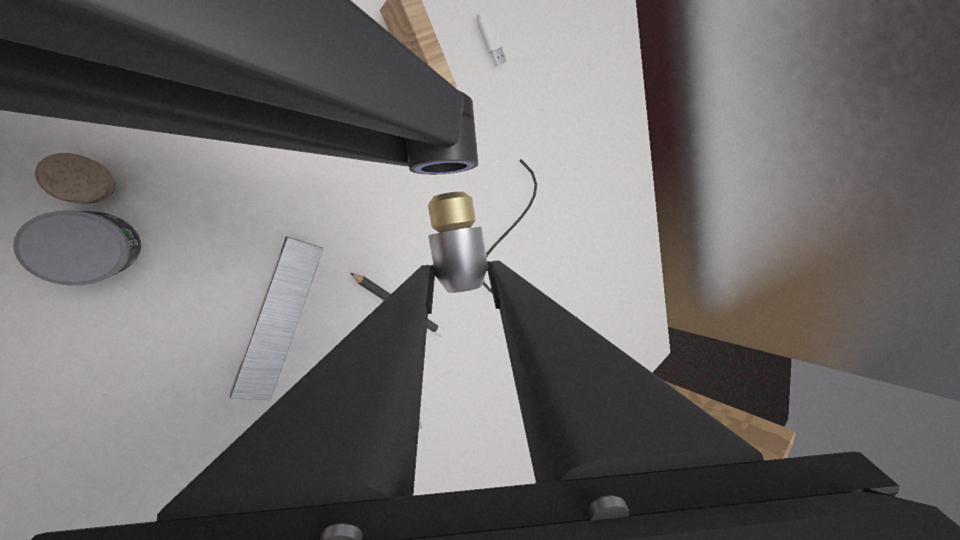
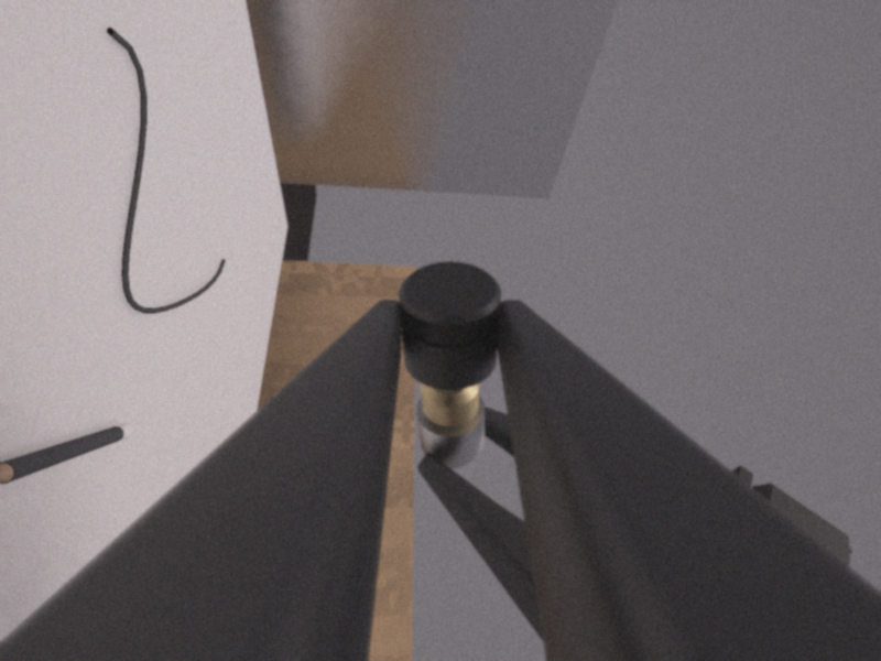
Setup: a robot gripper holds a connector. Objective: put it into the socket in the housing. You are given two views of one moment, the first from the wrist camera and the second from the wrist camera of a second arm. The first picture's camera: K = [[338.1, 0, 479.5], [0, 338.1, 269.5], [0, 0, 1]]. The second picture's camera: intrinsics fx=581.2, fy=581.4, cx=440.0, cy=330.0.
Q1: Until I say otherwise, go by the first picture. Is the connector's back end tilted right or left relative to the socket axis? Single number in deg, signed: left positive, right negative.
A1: -4

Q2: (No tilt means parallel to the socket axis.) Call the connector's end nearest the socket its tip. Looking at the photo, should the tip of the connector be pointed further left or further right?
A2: It should be pointed further right.

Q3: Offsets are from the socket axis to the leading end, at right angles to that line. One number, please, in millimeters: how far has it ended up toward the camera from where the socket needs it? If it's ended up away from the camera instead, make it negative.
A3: -0.8 mm

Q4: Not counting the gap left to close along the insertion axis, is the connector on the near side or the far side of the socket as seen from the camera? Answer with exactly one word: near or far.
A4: far
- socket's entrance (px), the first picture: [444, 167]
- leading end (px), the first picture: [448, 194]
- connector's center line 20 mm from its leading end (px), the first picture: [457, 246]
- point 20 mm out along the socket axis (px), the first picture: [449, 220]
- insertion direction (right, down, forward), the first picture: [-0.09, -0.99, -0.10]
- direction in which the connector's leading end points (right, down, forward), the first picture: [-0.16, -0.98, -0.10]
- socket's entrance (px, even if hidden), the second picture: [450, 356]
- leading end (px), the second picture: [448, 378]
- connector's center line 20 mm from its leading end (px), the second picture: [451, 420]
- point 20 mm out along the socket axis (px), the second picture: [450, 404]
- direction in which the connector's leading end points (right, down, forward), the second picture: [-0.05, -0.72, -0.69]
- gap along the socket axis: 9.9 mm
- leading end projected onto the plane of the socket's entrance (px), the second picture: [448, 353]
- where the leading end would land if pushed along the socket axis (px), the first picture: [446, 168]

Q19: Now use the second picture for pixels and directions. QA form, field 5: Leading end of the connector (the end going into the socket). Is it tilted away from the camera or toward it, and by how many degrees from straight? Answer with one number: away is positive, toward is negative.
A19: -3°

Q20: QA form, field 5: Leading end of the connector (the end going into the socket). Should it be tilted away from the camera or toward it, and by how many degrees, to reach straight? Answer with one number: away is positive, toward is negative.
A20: 3°
